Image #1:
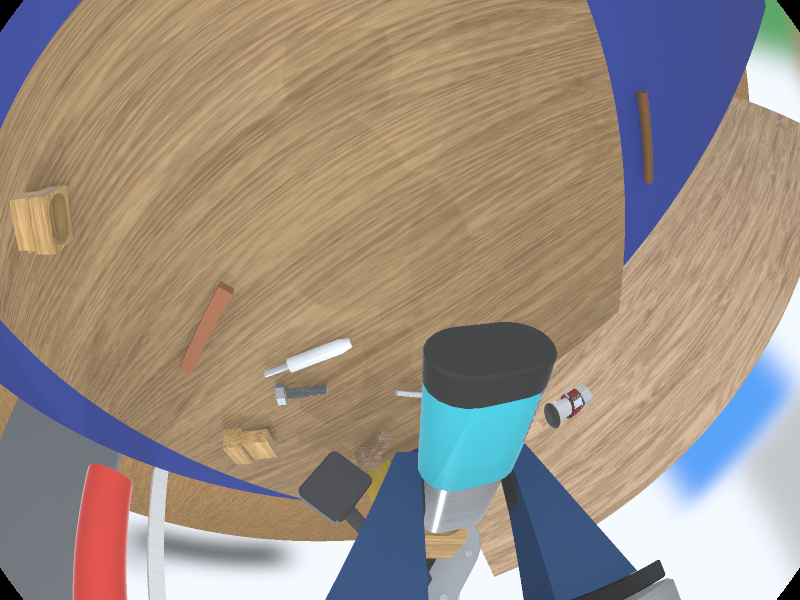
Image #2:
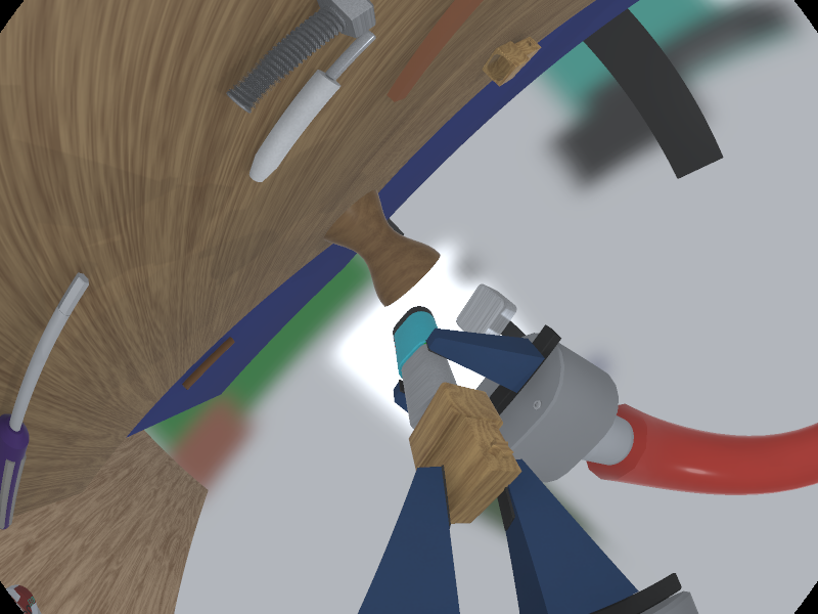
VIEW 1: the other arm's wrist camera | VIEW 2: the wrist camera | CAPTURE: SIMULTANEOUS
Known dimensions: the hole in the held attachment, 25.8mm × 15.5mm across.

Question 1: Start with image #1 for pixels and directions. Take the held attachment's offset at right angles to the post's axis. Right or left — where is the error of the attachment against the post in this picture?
Left
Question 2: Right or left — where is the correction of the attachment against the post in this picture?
Right
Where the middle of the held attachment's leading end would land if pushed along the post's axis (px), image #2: (441, 399)
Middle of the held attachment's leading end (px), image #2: (446, 417)
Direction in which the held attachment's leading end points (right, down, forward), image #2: [-0.16, -0.39, 0.91]
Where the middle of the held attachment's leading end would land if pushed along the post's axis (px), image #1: (432, 509)
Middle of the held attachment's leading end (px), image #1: (430, 519)
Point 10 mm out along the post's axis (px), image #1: (448, 522)
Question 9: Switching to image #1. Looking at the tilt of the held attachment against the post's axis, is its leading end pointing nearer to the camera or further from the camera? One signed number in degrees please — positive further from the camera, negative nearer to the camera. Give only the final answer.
+2
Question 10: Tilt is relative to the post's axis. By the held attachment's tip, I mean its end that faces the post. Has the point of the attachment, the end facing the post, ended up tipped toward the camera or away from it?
Away from it
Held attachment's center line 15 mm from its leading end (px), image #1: (427, 532)
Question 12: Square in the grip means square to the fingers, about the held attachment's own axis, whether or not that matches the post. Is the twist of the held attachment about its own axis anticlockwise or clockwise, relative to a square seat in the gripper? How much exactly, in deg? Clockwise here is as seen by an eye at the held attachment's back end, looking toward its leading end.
24° clockwise
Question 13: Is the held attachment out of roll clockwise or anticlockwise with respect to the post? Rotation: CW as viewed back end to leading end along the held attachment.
Anticlockwise
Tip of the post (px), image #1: (452, 512)
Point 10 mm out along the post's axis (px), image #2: (440, 430)
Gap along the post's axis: 1.02 cm
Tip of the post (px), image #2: (436, 412)
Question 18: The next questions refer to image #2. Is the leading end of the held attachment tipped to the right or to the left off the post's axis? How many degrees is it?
3° left
